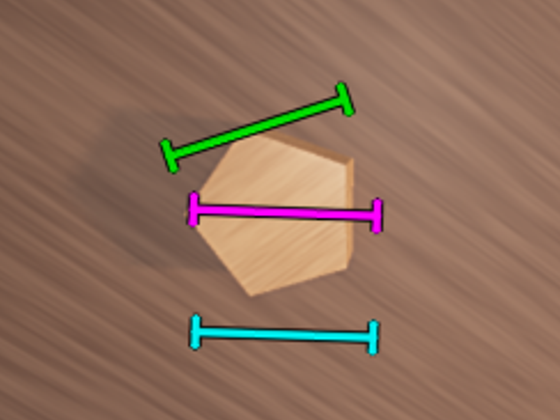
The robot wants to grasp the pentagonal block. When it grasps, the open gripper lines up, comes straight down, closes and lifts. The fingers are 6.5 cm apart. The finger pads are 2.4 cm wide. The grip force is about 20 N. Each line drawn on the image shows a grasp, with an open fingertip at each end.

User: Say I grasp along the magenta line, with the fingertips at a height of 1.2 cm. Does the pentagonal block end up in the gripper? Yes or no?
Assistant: Yes
